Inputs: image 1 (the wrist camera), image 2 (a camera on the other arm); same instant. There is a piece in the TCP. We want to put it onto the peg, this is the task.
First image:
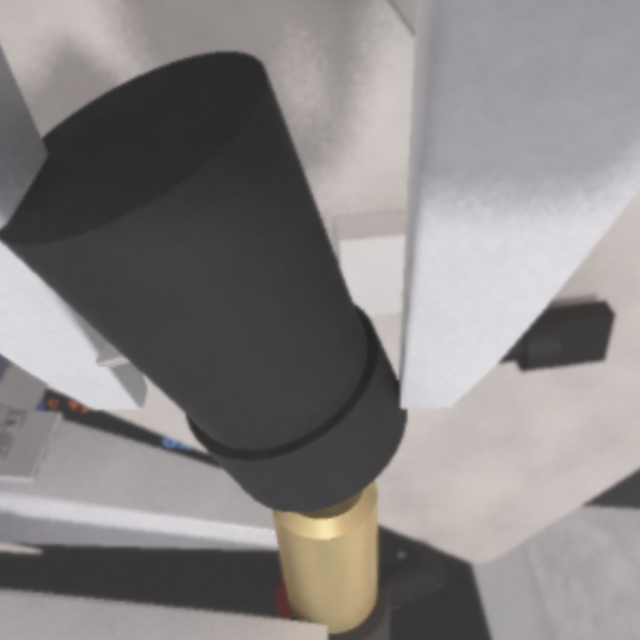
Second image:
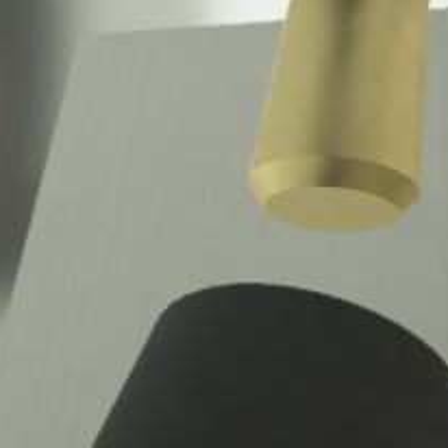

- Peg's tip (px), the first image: (322, 483)
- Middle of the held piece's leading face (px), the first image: (316, 427)
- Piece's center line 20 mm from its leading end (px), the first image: (255, 335)
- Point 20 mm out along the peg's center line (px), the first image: (313, 392)
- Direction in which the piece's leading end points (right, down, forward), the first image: [0.34, 0.62, 0.71]
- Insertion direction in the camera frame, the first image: [0.04, 0.74, 0.68]
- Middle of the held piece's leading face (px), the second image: (308, 375)
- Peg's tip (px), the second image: (332, 211)
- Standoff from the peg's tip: 13.2 mm
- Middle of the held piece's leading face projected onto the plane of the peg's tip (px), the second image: (331, 211)
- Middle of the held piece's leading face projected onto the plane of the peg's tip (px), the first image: (322, 483)
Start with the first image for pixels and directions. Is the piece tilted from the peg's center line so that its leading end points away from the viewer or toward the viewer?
Away
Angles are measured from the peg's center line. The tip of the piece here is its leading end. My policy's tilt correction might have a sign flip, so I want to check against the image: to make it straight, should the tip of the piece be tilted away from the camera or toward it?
The tip should be tilted toward the camera.
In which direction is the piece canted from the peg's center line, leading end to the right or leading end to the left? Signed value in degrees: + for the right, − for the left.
18.2
